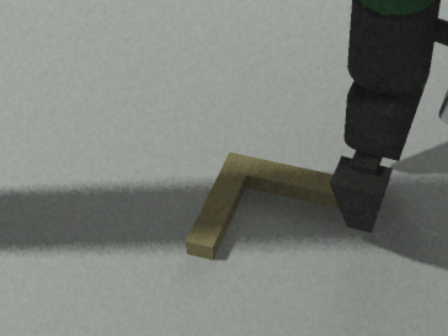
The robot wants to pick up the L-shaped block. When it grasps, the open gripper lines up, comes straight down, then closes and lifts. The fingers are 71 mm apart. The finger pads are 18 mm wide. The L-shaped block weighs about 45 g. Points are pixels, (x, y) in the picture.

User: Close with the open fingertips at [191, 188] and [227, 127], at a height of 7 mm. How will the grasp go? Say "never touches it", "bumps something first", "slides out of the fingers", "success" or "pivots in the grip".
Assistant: never touches it
